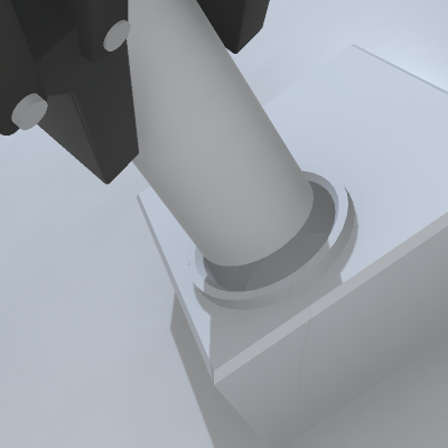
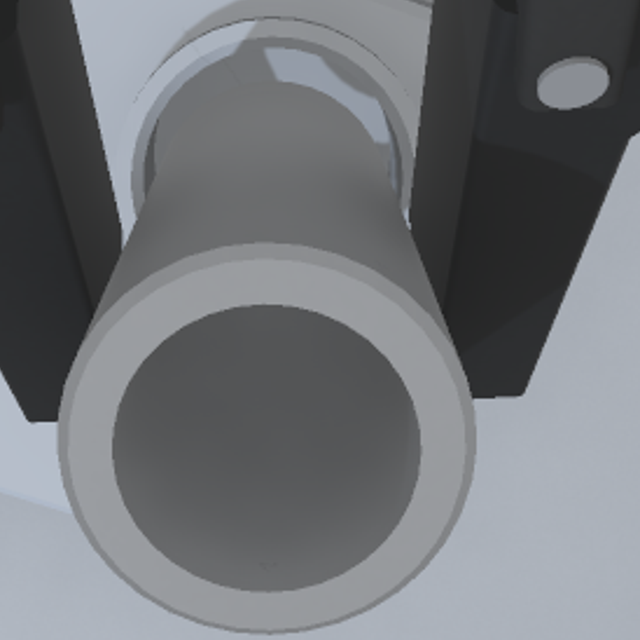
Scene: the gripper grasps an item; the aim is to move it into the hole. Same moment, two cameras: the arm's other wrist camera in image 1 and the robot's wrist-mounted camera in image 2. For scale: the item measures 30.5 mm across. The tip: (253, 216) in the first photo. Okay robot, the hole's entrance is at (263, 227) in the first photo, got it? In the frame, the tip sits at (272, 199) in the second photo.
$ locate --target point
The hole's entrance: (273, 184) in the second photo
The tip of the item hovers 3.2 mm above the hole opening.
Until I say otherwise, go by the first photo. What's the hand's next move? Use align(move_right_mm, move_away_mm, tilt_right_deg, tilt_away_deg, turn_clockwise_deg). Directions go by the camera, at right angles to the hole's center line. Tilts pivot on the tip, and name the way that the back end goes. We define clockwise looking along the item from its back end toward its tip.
align(0.3, -1.3, -1, 0, 0)
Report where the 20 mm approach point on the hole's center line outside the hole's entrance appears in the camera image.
(221, 168)
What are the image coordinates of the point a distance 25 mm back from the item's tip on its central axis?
(201, 139)
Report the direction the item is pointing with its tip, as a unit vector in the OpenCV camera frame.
[0.54, 0.74, 0.41]
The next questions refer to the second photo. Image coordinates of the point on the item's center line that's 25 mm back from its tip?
(271, 243)
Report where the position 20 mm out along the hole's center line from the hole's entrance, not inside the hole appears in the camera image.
(274, 216)
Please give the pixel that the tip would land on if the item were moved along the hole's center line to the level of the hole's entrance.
(272, 194)
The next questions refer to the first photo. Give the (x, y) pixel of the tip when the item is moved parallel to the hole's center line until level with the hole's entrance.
(260, 225)
